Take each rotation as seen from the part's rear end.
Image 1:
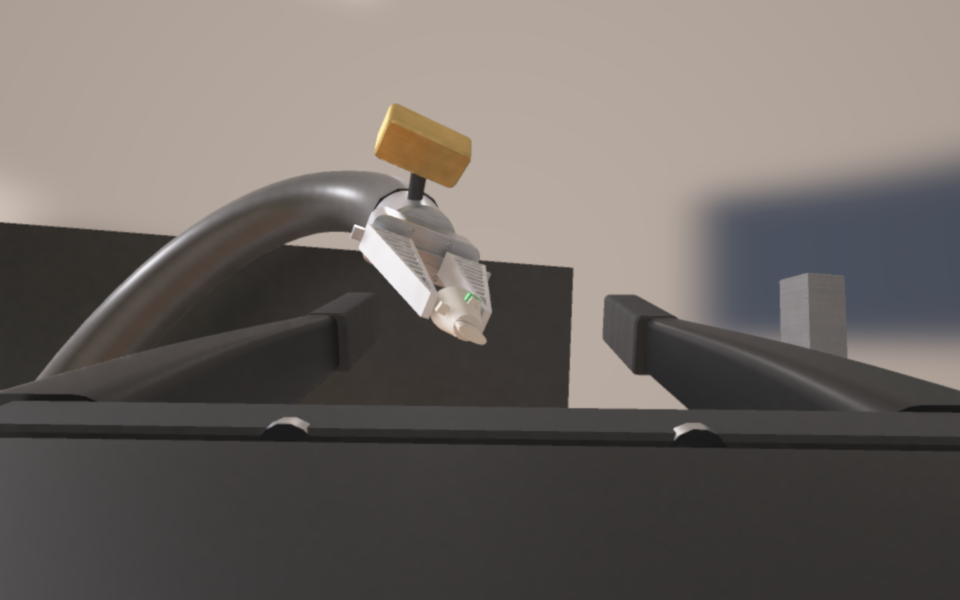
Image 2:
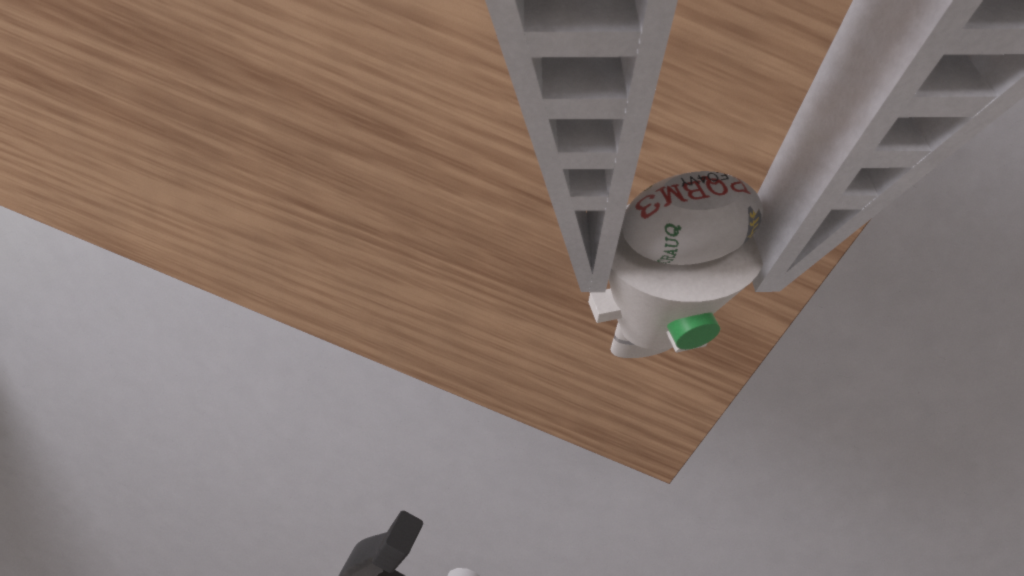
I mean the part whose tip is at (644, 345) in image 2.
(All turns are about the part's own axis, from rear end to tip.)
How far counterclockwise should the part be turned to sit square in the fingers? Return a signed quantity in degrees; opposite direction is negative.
-14
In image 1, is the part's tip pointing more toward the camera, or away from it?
toward
